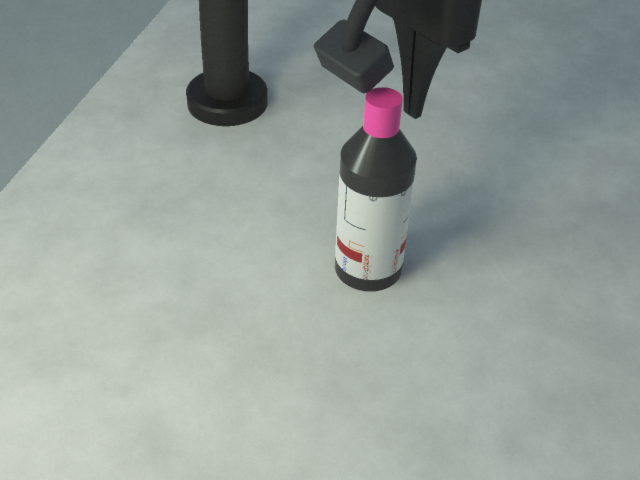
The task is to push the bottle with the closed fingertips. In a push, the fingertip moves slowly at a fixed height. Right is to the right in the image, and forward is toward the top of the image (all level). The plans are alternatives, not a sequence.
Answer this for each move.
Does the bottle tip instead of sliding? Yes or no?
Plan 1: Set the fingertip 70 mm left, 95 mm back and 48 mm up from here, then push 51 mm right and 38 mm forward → Yes
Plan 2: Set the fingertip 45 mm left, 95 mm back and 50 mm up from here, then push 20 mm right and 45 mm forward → Yes
